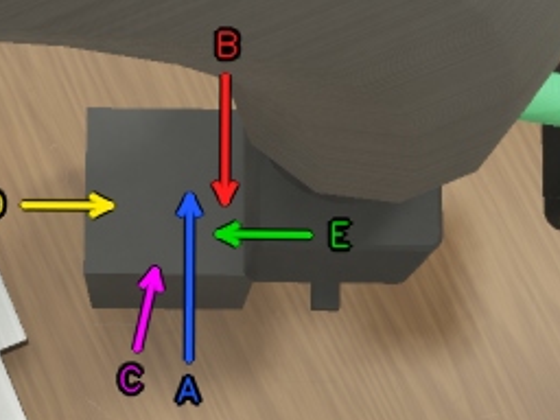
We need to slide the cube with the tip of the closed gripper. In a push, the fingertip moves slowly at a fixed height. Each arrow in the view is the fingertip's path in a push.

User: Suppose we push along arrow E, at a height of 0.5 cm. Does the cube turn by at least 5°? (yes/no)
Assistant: no

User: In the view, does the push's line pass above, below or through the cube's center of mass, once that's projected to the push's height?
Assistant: Through it

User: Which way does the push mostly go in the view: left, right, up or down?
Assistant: left
